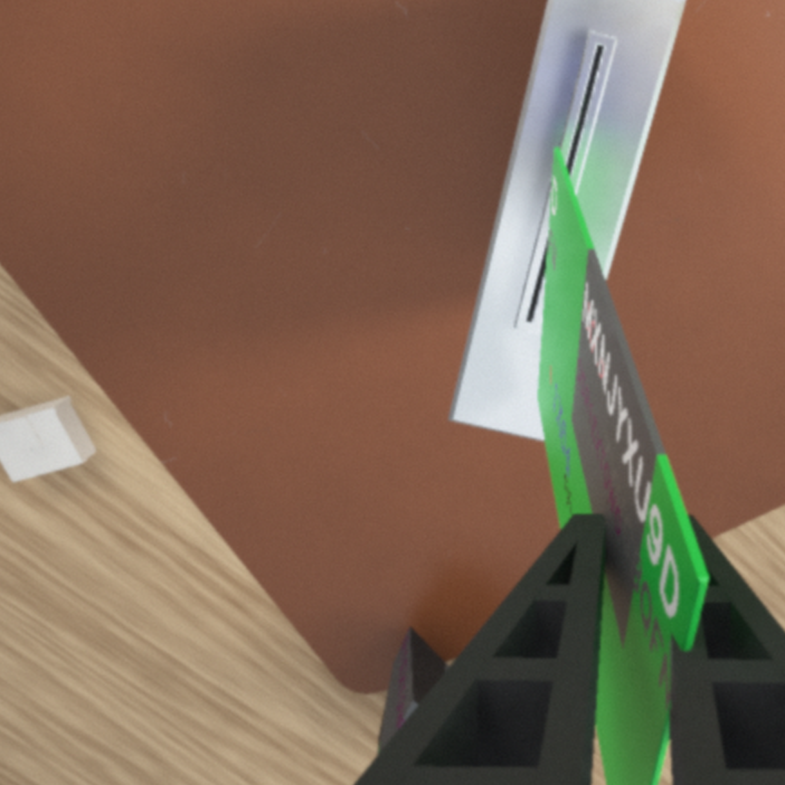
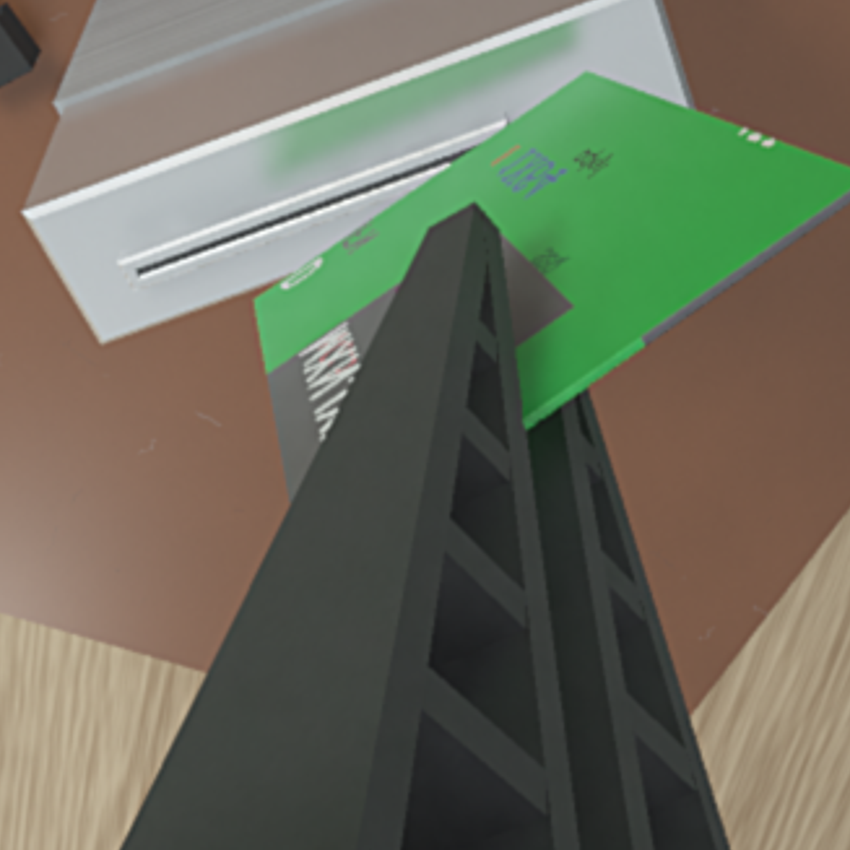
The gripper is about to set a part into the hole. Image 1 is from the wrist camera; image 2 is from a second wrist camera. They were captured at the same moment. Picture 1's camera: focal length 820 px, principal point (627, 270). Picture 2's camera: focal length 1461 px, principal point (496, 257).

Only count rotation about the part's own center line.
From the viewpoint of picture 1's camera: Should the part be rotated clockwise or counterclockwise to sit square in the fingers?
Counterclockwise
